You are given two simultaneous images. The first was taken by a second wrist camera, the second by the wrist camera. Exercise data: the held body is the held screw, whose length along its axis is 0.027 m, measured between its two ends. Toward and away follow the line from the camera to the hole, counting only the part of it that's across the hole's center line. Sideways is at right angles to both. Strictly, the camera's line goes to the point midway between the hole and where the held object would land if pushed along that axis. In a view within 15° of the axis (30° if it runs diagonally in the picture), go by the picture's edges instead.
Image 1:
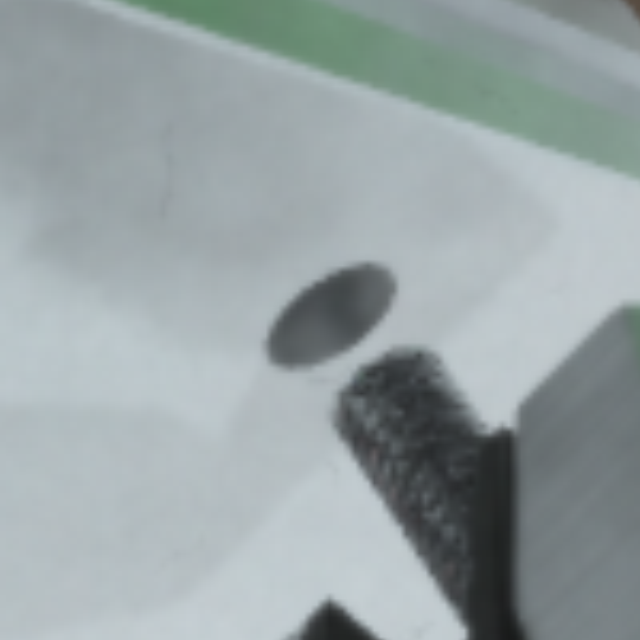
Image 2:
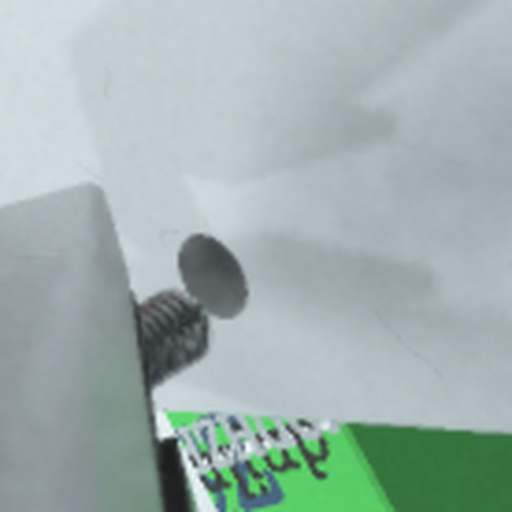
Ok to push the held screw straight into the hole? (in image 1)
No. Shift the held screw 3 mm to the far side. Then push it straight in.
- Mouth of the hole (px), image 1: [331, 317]
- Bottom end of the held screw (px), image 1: [383, 386]
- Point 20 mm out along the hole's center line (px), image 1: [558, 637]
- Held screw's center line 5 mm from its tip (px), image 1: [437, 468]
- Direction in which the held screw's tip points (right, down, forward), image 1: [-0.51, -0.73, 0.45]
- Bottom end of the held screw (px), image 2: [185, 323]
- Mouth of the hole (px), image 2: [212, 276]
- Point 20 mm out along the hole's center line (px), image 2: [22, 389]
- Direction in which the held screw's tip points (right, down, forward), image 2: [0.72, -0.31, 0.62]
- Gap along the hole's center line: 6 mm
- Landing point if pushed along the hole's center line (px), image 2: [238, 290]
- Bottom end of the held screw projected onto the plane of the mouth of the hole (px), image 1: [317, 292]
